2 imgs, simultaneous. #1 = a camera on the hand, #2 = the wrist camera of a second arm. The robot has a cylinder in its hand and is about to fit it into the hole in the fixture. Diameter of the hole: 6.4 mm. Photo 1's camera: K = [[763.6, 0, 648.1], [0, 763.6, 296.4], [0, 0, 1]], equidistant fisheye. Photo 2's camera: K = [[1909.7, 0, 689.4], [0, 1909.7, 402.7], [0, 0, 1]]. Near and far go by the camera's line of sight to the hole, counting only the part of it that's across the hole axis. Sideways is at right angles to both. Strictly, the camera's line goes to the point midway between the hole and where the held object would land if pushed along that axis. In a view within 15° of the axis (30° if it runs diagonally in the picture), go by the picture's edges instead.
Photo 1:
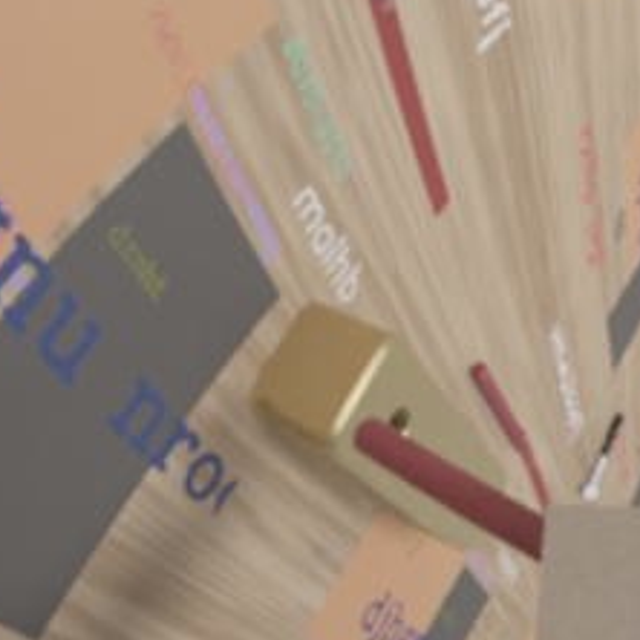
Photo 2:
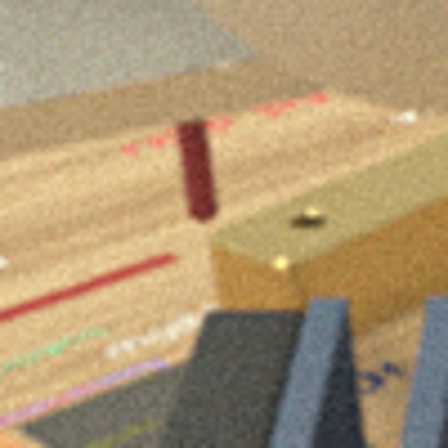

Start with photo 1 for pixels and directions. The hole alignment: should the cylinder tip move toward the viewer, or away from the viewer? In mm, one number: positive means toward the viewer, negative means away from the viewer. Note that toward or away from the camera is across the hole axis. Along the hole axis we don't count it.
-27.5
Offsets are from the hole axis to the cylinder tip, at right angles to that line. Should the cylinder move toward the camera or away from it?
away
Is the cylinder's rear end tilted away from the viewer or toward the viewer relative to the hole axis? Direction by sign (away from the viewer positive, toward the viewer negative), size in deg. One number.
-4
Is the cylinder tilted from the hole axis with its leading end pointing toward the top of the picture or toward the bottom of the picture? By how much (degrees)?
Up, 5°
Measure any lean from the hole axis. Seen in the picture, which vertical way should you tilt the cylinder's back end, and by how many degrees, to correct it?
Up, 5°
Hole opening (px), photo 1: [397, 426]
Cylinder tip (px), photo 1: [363, 432]
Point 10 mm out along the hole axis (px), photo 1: [448, 450]
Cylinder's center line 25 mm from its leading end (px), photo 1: [526, 530]
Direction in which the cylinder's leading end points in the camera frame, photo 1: [-0.87, -0.34, 0.36]
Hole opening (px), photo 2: [307, 221]
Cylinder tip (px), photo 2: [204, 218]
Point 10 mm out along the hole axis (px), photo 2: [300, 165]
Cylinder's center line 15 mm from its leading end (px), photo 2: [191, 130]
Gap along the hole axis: 11.6 mm
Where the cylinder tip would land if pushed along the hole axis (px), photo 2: [214, 286]
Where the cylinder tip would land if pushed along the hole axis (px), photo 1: [296, 397]
